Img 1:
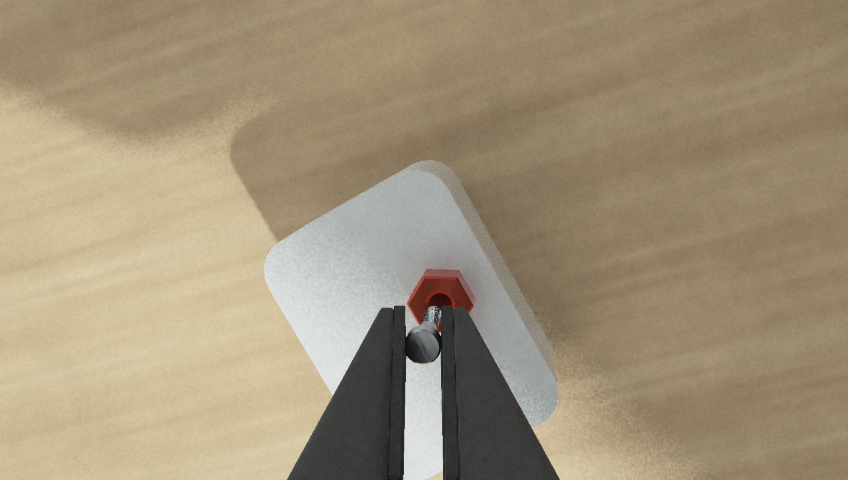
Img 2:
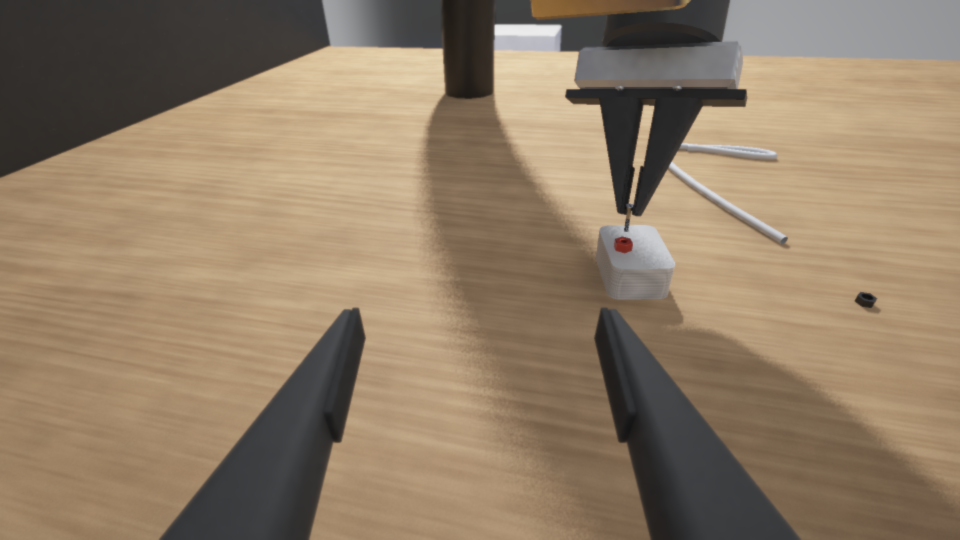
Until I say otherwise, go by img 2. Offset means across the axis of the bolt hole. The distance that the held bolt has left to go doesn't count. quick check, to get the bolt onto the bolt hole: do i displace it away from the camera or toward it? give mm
away from the camera, 0.6 mm
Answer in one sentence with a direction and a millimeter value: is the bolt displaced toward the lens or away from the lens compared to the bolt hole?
It is displaced 0.6 mm toward the lens.
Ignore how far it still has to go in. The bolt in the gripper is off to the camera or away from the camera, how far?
To the camera, 0.6 mm.
